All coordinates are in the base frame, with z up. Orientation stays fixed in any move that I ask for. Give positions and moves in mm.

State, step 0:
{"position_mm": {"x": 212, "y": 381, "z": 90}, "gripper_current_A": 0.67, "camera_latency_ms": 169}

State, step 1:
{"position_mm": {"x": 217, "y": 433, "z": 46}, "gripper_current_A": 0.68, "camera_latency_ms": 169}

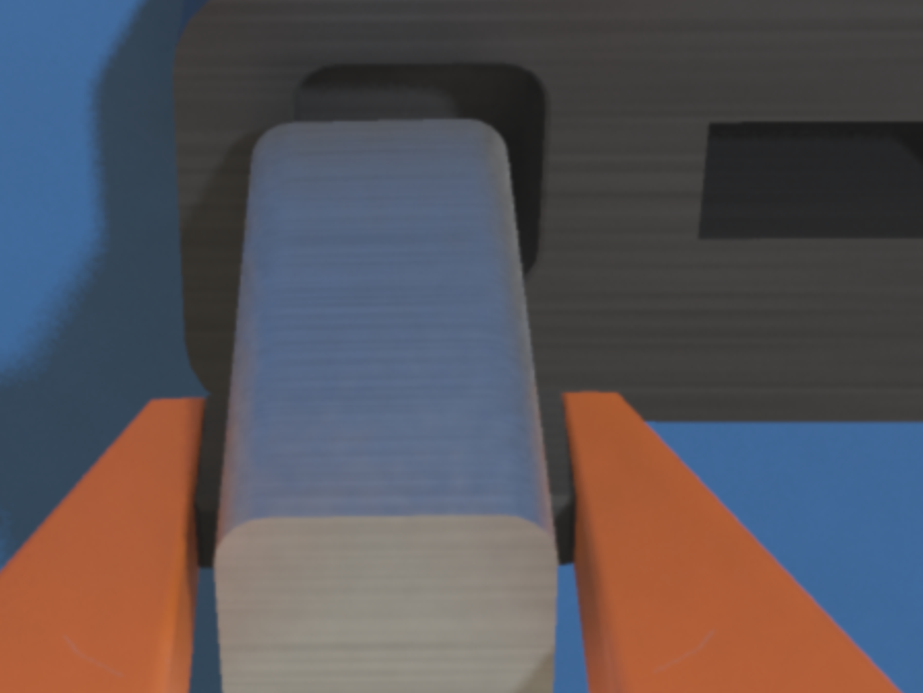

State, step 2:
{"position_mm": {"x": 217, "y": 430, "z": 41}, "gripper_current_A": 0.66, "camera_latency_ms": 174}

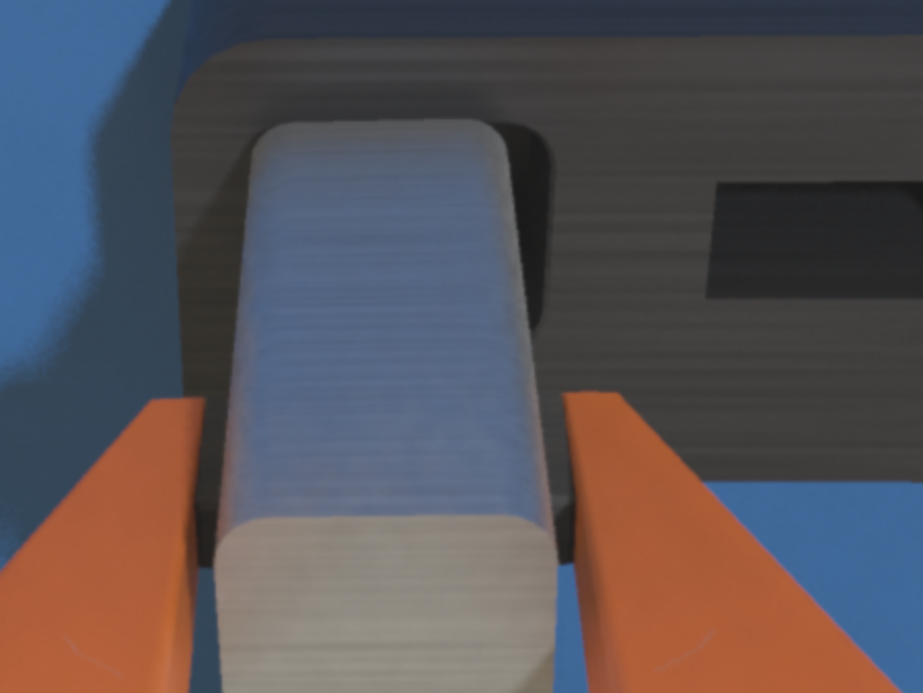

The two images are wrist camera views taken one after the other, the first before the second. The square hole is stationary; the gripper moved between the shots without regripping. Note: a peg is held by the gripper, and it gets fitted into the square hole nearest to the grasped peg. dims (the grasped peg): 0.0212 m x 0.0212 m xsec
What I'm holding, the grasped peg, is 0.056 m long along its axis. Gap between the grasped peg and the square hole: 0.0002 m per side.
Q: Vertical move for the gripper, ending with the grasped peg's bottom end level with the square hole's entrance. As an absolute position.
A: {"x": 217, "y": 430, "z": 38}
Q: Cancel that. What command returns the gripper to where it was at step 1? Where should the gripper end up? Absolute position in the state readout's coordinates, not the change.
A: {"x": 217, "y": 433, "z": 46}
